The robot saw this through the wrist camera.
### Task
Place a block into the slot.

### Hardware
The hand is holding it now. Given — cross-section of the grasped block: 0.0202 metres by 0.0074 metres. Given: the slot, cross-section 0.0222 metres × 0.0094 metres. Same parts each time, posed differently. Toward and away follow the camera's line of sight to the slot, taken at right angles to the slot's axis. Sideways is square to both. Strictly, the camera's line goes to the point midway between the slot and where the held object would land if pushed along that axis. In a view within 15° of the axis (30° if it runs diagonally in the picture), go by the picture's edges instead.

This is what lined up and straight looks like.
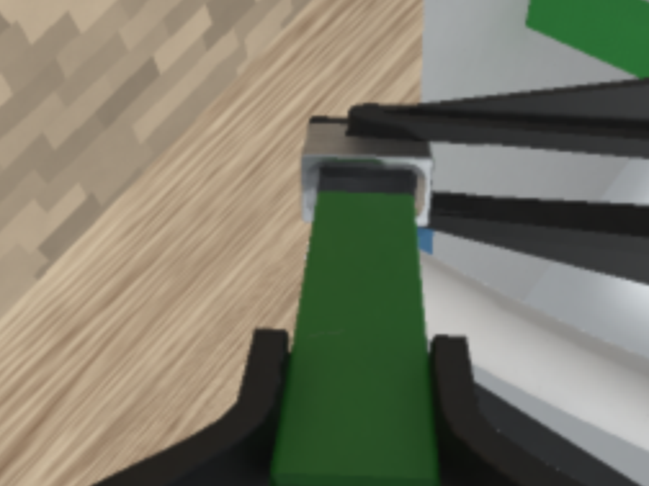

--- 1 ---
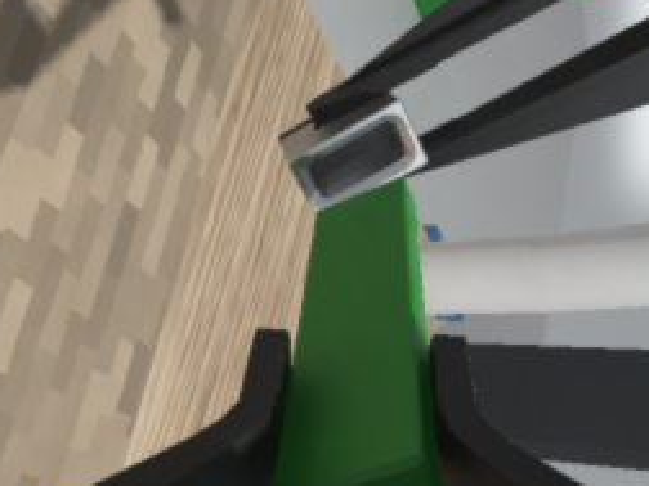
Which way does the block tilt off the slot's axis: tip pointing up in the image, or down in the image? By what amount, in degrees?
6 deg up

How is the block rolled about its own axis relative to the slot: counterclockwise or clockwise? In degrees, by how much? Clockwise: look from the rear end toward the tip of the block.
2 deg clockwise

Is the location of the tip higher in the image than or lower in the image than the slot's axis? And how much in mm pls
5 mm lower

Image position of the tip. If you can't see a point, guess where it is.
(365, 207)

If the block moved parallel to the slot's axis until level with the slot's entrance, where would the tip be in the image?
(352, 185)

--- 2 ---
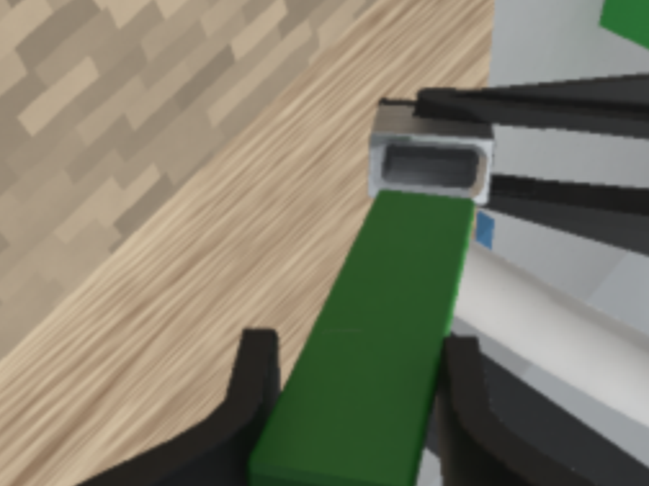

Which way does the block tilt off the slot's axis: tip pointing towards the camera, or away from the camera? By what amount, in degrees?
0 deg

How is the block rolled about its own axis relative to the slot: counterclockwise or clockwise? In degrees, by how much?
0 deg

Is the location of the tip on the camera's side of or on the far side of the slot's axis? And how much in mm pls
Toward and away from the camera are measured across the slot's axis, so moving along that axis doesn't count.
0 mm

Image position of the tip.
(425, 208)

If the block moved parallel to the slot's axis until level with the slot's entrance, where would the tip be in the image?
(428, 168)

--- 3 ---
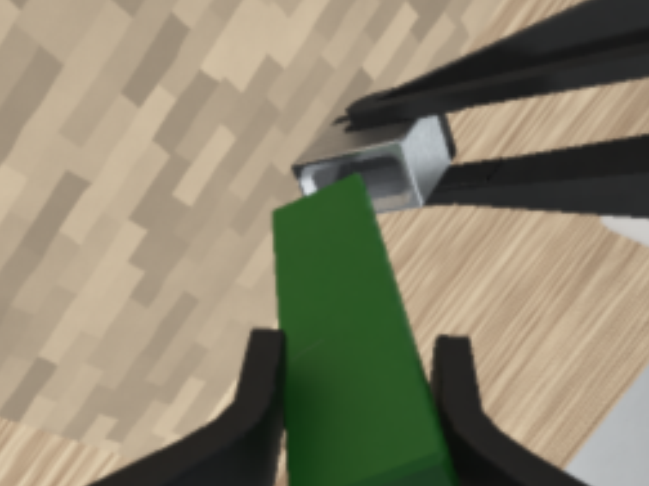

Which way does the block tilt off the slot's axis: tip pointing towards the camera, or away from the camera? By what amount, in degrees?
23 deg away

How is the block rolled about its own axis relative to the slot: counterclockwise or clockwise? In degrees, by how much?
1 deg counterclockwise

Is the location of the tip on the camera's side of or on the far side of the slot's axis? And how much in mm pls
1 mm to the camera's side

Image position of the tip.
(320, 205)

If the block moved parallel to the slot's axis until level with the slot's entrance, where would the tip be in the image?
(346, 175)

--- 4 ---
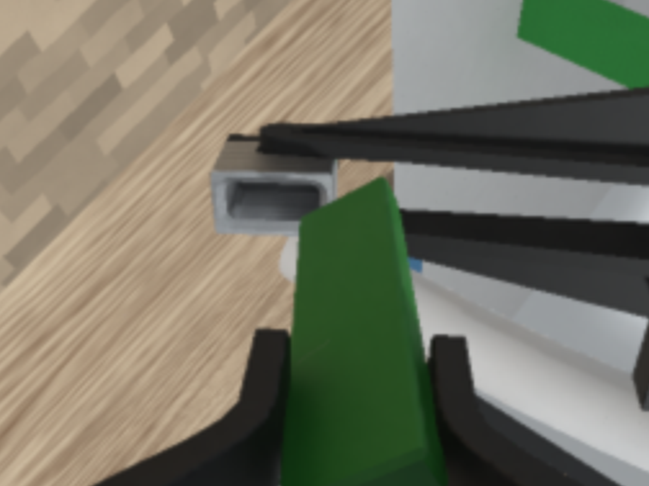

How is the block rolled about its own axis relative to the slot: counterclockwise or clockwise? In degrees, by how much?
30 deg counterclockwise

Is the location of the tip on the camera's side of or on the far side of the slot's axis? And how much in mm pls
10 mm to the camera's side

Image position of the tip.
(348, 210)

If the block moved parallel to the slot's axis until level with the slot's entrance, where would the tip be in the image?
(350, 179)

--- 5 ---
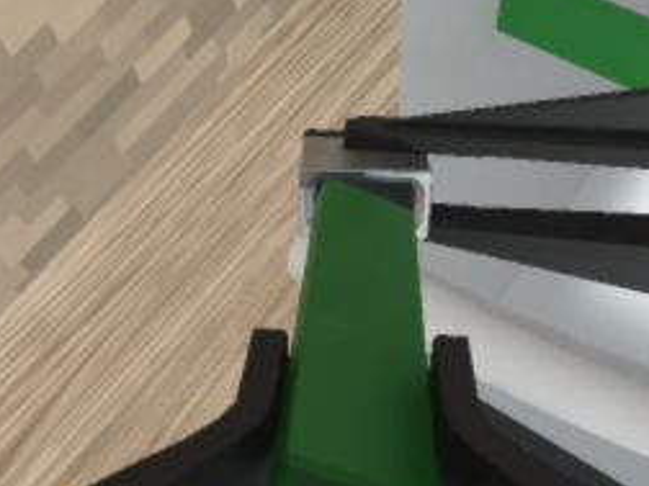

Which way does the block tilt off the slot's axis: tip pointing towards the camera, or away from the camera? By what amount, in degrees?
0 deg

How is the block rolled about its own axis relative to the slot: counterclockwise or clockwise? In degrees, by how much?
21 deg clockwise

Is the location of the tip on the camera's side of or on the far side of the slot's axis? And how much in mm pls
2 mm to the camera's side

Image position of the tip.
(365, 207)

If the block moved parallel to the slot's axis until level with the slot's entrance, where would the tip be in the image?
(364, 197)

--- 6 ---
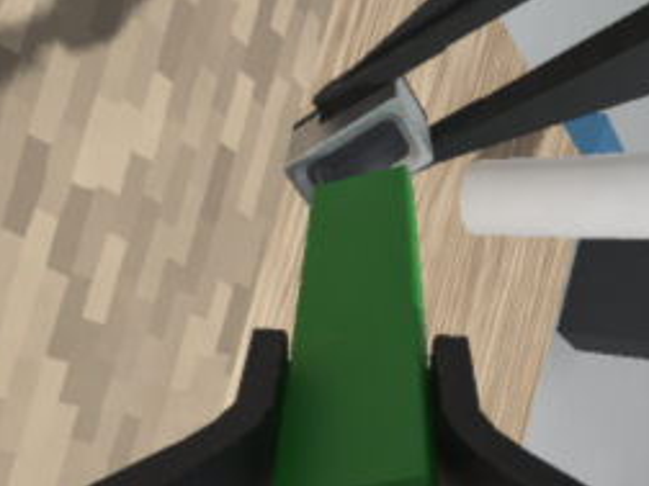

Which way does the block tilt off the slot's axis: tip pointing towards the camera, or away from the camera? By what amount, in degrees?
2 deg towards

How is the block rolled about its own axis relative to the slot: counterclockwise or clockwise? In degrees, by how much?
17 deg clockwise

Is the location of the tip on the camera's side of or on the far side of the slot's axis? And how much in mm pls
3 mm to the far side

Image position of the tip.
(363, 189)

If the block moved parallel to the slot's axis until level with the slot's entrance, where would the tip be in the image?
(363, 177)

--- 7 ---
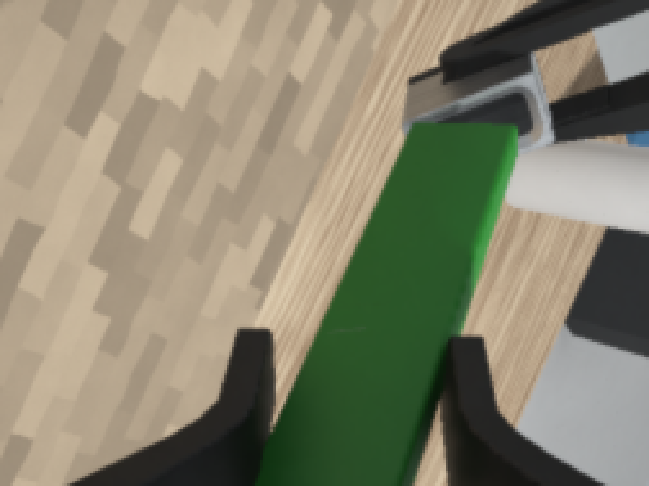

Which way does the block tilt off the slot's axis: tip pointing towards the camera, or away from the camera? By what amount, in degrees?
11 deg towards

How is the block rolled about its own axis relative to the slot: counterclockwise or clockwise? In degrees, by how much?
16 deg clockwise

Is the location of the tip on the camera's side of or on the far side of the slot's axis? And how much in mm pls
5 mm to the camera's side

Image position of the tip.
(465, 137)

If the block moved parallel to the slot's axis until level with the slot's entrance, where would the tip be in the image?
(465, 109)
